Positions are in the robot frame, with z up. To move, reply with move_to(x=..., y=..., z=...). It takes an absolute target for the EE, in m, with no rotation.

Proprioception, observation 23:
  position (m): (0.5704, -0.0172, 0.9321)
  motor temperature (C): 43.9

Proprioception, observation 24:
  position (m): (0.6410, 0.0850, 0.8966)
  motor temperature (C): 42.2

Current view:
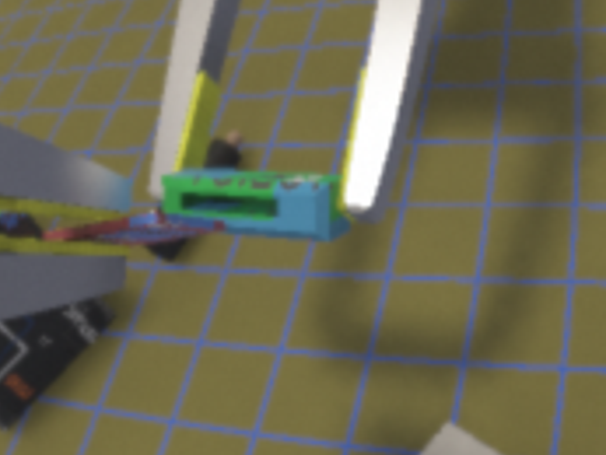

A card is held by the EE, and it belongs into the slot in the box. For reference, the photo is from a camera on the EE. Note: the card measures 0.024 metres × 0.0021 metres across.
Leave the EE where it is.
move_to(x=0.6410, y=0.0850, z=0.8966)
